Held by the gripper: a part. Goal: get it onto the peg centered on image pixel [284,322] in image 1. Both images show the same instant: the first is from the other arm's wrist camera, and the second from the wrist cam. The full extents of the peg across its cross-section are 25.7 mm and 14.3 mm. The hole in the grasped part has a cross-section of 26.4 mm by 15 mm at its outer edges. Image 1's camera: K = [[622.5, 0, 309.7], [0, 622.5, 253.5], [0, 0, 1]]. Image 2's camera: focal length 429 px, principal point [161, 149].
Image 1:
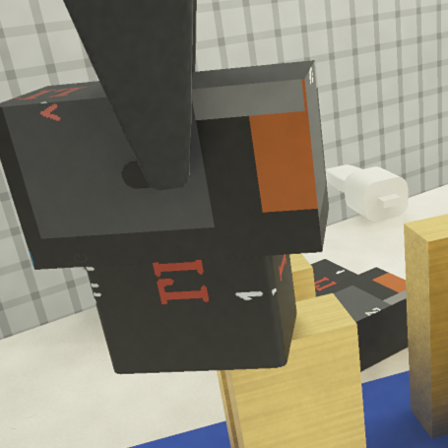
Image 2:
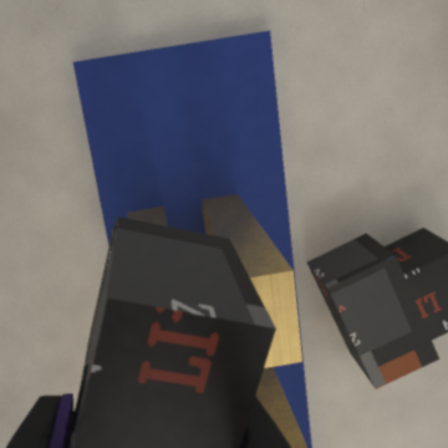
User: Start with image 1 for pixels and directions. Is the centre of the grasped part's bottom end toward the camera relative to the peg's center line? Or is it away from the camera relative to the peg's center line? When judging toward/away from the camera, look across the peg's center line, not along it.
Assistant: toward
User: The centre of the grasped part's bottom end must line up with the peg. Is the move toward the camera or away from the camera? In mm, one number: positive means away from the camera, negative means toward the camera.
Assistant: 2.7
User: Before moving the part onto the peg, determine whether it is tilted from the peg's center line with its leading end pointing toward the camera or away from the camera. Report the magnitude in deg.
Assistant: 0°
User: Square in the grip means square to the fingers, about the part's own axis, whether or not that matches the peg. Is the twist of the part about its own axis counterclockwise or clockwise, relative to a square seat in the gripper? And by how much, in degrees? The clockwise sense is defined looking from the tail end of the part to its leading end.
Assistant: 13° clockwise
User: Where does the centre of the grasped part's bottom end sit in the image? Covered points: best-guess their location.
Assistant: [210, 340]
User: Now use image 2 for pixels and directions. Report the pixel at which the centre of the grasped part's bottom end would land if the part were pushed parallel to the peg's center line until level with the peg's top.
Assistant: [144, 287]
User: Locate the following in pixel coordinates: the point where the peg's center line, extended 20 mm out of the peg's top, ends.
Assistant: [160, 403]
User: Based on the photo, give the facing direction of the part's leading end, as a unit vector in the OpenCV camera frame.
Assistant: [-0.05, -0.20, 0.98]
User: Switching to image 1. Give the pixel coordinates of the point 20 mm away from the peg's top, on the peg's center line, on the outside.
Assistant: [272, 230]
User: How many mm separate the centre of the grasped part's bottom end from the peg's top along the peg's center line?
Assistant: 0.3 mm
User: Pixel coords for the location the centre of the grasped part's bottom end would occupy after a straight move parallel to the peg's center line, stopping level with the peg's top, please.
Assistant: [211, 342]
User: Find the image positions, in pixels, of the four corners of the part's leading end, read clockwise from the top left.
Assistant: [148, 317], [298, 310], [286, 368], [111, 375]
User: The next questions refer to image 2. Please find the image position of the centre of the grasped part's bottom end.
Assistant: [144, 287]
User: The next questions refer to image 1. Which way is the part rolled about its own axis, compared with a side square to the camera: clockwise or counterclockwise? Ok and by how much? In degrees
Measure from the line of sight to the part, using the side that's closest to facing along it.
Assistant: 19° clockwise
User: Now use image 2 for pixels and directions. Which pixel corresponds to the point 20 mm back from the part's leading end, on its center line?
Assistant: [145, 339]
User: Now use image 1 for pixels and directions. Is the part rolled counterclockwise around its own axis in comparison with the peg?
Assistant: no
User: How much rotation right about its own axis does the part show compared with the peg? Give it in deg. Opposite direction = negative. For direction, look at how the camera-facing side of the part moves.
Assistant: -22
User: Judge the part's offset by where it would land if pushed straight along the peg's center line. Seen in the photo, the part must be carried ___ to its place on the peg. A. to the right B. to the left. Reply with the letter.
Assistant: A
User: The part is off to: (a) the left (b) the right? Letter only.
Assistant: a
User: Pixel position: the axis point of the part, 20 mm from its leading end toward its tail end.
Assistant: [192, 247]
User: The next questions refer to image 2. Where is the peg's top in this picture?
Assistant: [156, 341]
